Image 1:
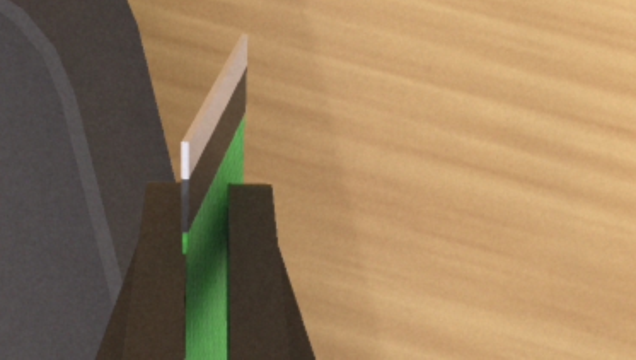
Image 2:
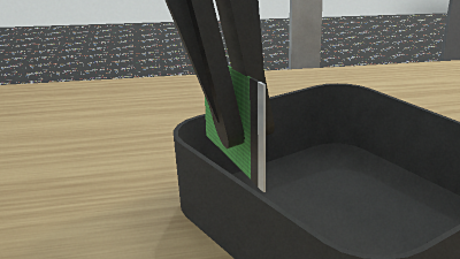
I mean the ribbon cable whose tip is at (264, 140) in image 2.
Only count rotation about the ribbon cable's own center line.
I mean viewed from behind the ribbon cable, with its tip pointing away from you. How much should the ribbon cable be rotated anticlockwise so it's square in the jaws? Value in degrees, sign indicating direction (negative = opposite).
-13
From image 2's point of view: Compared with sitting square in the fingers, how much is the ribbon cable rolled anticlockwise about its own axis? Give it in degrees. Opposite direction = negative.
-13
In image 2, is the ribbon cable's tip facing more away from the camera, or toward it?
toward
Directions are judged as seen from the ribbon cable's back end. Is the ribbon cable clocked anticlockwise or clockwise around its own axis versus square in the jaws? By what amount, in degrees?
anticlockwise, 13°
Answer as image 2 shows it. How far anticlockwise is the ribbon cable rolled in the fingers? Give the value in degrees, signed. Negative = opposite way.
-13
